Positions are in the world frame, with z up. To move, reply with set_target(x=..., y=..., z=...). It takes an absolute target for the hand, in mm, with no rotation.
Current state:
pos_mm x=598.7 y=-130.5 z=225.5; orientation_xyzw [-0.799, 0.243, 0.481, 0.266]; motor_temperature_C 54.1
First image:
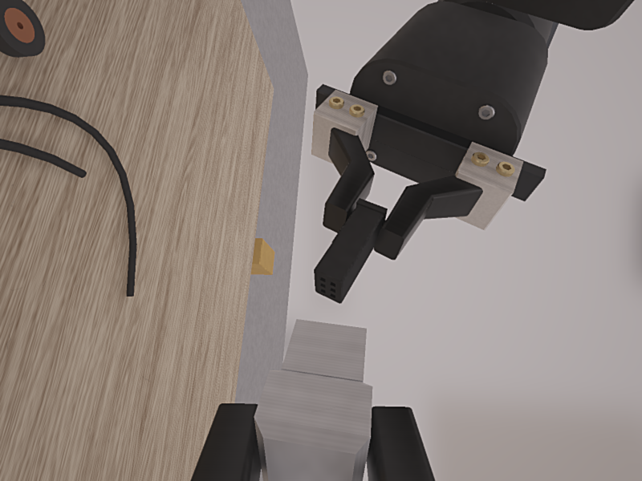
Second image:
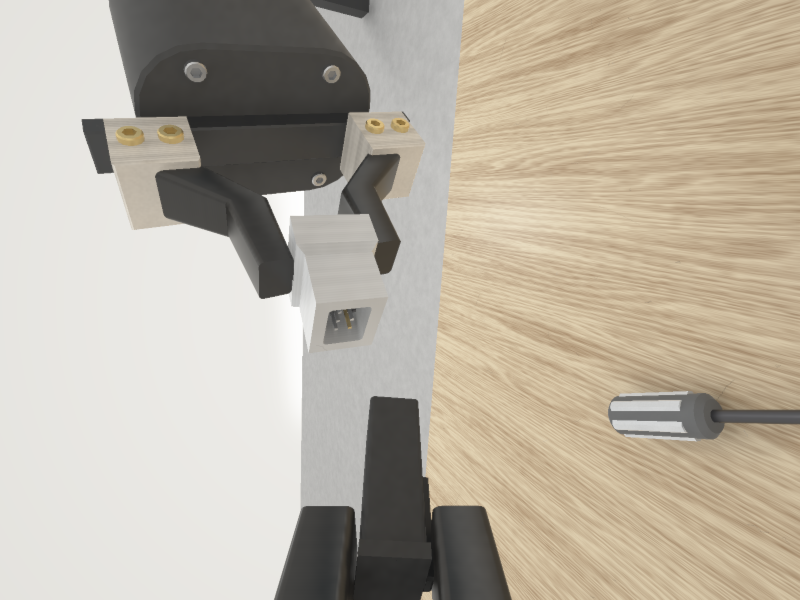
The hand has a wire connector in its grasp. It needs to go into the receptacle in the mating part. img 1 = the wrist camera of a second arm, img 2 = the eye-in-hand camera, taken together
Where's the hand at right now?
x=598.7 y=-130.5 z=225.5
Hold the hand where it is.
set_target(x=598.7, y=-130.5, z=225.5)
